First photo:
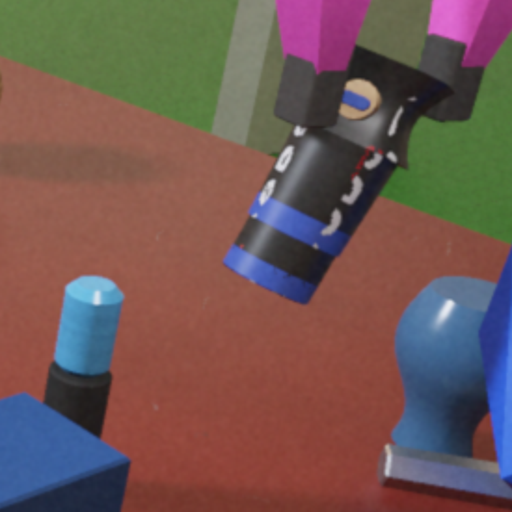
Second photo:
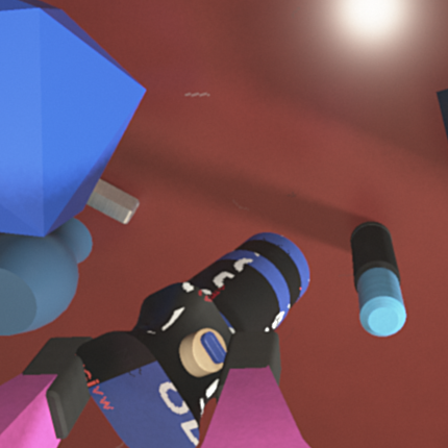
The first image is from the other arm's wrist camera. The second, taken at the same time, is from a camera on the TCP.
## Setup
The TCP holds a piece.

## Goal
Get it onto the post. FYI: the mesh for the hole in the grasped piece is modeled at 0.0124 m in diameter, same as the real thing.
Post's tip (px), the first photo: [96, 283]
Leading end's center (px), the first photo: [264, 283]
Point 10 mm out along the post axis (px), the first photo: [104, 238]
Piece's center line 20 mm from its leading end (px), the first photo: [317, 193]
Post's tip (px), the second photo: [383, 320]
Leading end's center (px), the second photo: [274, 267]
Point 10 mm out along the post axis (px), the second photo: [387, 343]
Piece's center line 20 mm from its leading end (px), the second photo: [227, 311]
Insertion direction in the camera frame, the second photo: [-0.02, -0.35, 0.94]
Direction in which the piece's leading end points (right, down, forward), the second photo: [0.37, -0.35, 0.86]
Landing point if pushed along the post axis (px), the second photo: [277, 255]
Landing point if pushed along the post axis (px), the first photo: [257, 312]

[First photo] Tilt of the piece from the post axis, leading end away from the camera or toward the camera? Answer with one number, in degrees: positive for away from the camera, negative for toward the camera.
-16

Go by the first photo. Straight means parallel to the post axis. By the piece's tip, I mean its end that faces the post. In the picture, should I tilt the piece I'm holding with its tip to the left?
No

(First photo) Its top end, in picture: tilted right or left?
right

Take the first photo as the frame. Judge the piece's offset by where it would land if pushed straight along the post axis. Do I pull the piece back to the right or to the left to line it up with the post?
left

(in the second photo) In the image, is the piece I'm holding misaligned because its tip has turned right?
Yes

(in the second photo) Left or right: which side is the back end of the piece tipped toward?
Left
